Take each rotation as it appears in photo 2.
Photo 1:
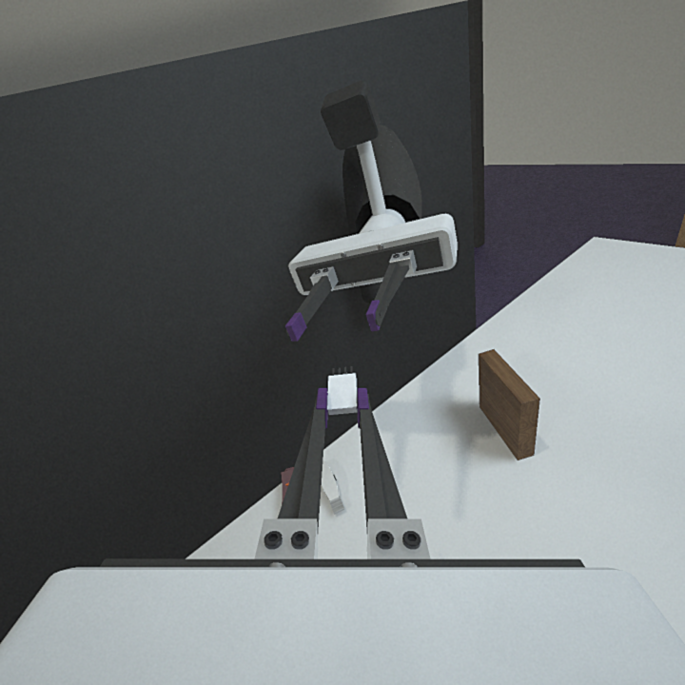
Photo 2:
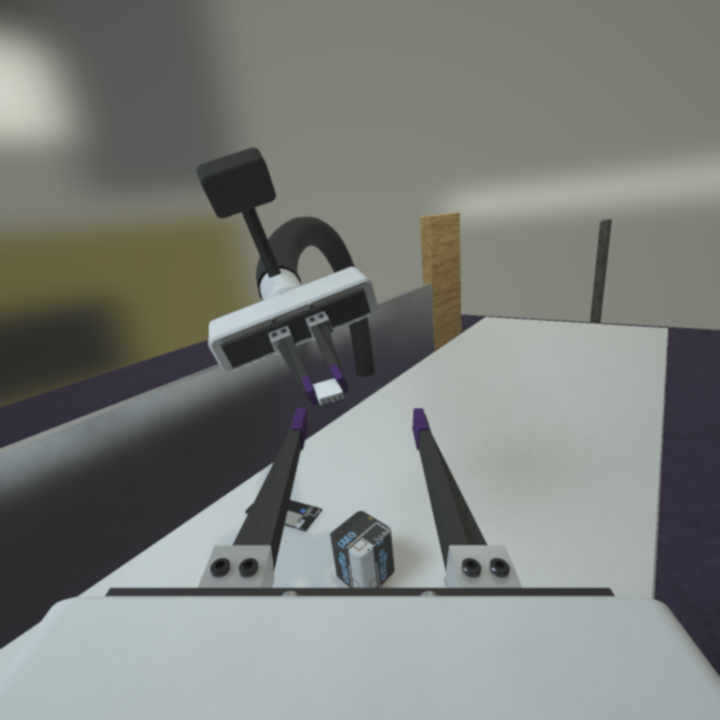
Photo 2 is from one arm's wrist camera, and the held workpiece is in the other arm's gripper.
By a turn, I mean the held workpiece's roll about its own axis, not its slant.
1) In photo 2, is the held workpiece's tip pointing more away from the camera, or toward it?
toward
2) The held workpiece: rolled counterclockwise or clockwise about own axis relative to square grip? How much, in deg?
8° clockwise
